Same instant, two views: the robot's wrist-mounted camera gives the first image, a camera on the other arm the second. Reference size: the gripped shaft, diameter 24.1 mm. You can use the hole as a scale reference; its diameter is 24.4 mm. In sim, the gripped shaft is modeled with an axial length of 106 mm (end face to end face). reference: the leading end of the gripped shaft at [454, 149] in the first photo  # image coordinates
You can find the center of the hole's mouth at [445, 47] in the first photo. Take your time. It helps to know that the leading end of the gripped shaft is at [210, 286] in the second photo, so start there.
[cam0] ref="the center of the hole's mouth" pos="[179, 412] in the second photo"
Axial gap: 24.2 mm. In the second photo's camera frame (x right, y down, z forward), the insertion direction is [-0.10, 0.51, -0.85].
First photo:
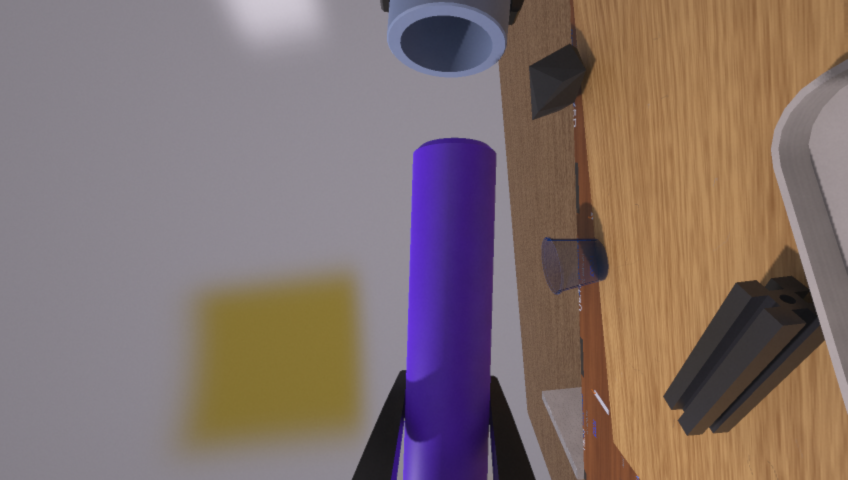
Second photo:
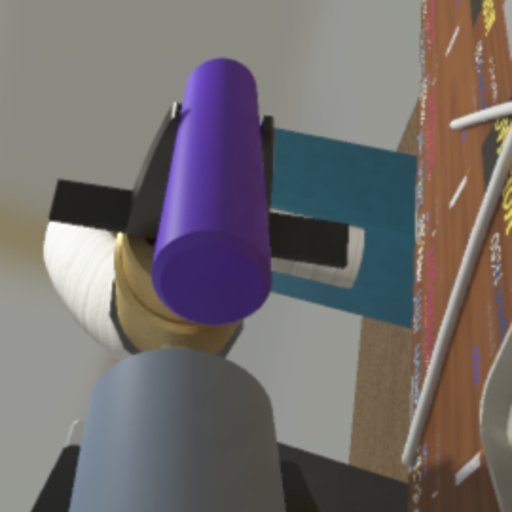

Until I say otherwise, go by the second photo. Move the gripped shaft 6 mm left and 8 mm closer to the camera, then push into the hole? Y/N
No. That move goes the wrong way. Tilt the gripped shaft's tail end 3° left, pivoting on its tip. Shift the gripped shaft 6 mm left and 8 mm farther from the camera. Then push it straight in.
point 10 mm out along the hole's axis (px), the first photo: [442, 85]
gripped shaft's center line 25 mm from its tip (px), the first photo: [452, 234]
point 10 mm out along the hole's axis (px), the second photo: [180, 368]
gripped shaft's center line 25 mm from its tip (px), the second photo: [214, 217]
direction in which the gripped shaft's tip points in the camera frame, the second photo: [-0.16, 0.51, -0.85]
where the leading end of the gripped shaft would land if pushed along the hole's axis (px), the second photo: [213, 380]
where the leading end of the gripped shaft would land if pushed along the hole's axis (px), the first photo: [461, 66]
